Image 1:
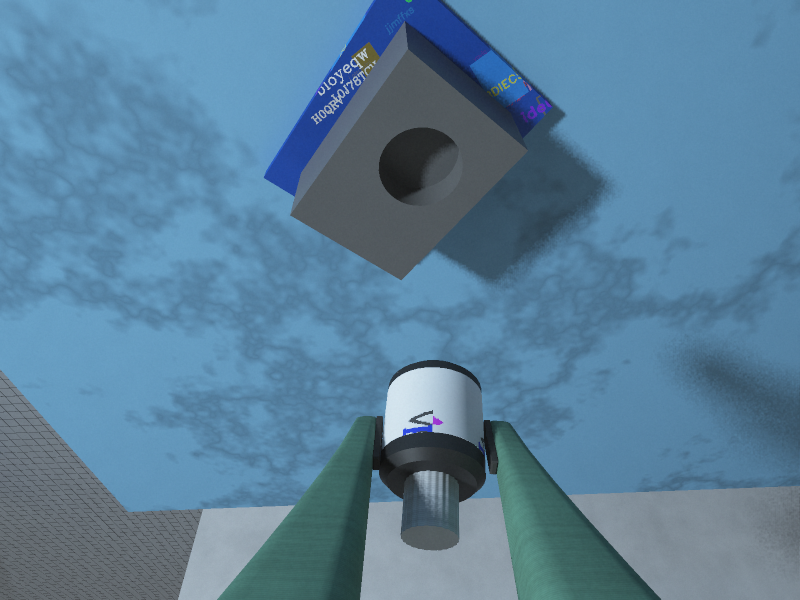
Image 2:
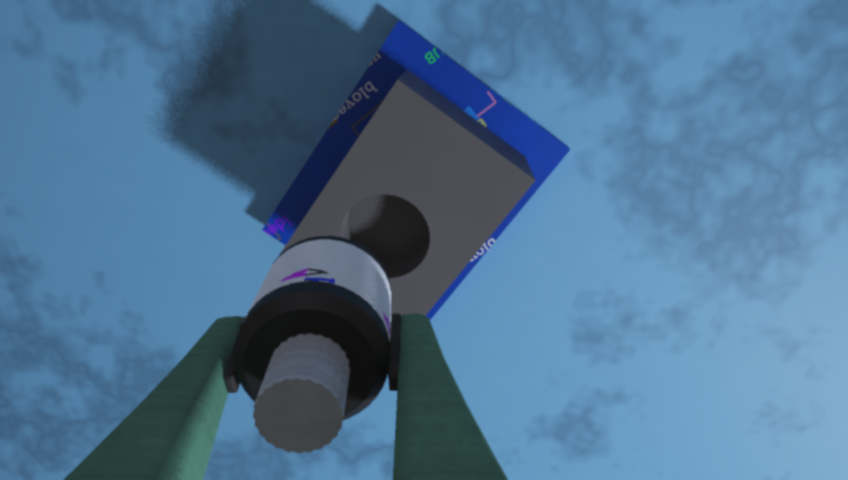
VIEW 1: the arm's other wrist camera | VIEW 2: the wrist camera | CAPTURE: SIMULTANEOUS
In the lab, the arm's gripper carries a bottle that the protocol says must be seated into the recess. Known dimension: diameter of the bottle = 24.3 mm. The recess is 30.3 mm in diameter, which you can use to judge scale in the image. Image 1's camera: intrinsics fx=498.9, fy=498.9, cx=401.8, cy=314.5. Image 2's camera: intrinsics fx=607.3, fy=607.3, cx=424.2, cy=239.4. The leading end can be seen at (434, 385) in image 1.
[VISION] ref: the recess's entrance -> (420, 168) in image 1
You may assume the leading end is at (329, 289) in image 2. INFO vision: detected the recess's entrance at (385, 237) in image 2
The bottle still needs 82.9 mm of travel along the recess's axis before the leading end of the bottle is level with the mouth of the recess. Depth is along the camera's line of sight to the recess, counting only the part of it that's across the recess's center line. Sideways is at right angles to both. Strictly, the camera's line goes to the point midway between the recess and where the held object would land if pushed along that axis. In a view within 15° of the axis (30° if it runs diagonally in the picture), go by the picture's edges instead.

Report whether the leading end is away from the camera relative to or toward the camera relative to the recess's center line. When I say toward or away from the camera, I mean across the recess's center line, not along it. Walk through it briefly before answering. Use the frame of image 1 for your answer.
Image 1: leading end at (434, 385), recess at (420, 168)
Image 2: leading end at (329, 289), recess at (385, 237)
Let g be the gap along the axis, d the offset away from image 1's camera, and s the offset to the right in image 1
s ≈ -2.1 mm
In image 1 it looks 55.3 mm out along the axis: 0.45 g + 0.89 d + 0.01 s = 55.3
In image 2 it looks 13.3 mm out along the axis: 0.37 g - 0.83 d + 0.42 s = 13.3
Solving: g = 83.3 mm, d = 20.0 mm
Answer: away

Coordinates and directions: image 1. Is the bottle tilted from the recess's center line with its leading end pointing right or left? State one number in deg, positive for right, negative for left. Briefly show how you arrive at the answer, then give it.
Leading end at (434, 385)
30 mm back along its center line: (431, 491)
If it were straight, that would be at (444, 491)
The difference has a component of 13.0 px left
At about 4.51 px/mm, that's 13.0 / 4.51 = 2.9 mm
Its back end leans asin(2.9 / 30) = 6° that way, so its leading end points right
Answer: 6
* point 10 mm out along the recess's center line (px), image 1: (422, 182)
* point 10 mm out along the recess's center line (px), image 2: (381, 248)
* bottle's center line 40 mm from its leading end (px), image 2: (298, 415)
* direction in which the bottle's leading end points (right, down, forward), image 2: [-0.04, -0.35, 0.94]
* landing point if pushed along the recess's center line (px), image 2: (381, 180)
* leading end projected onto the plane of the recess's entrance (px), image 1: (419, 216)

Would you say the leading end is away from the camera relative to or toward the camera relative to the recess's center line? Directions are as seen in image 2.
toward

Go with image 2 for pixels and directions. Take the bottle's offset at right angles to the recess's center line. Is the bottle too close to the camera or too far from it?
Too close
